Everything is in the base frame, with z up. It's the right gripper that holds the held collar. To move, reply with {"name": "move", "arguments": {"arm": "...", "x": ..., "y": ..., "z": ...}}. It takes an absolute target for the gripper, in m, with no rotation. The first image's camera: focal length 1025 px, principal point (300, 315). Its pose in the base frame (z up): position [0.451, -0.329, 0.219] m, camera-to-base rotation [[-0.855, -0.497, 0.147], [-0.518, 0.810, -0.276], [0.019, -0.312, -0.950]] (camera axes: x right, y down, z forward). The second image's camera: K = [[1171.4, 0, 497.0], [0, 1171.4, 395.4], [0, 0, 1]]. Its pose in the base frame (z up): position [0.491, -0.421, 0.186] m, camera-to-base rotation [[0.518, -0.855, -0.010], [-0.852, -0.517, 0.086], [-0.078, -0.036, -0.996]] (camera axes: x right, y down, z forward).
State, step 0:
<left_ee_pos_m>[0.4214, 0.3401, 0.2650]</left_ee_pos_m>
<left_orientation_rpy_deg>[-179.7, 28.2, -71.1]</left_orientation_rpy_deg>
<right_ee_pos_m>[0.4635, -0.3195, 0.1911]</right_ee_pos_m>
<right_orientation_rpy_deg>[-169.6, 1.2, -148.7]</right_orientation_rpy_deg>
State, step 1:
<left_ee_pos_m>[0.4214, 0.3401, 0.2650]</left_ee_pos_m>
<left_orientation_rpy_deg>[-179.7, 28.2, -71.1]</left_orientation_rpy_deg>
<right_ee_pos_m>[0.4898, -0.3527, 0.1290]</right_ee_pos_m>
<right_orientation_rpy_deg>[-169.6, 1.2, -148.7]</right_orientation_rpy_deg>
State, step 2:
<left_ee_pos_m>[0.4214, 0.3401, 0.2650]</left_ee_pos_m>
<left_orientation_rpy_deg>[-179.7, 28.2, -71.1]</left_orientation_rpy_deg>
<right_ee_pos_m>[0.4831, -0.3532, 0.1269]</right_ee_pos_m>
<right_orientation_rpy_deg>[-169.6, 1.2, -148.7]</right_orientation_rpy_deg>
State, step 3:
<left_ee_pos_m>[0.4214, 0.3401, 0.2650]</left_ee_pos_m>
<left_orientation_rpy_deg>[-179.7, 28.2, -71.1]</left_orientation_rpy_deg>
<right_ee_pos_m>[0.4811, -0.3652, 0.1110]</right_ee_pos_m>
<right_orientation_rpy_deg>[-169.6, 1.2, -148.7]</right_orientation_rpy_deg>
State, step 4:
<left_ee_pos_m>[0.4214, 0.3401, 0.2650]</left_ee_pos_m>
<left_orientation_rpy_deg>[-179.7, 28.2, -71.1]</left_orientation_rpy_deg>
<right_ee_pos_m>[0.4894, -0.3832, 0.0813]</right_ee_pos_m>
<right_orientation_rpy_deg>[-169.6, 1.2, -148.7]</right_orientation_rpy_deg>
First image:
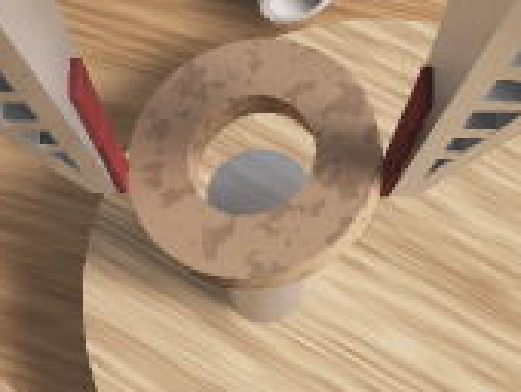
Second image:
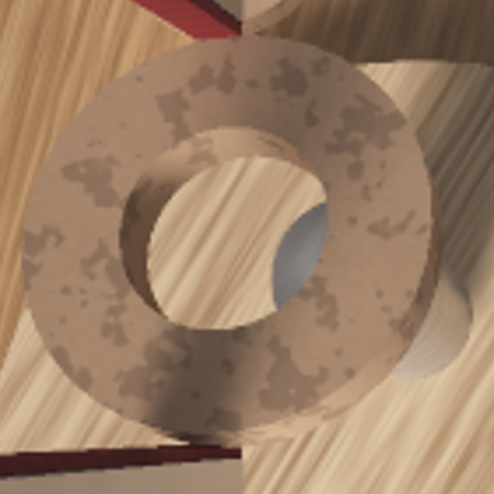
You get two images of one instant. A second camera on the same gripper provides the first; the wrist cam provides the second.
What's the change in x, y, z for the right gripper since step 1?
[-0.0004, -0.0305, -0.0477]

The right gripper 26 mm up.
{"name": "move", "arguments": {"arm": "right", "x": 0.4894, "y": -0.3832, "z": 0.1073}}
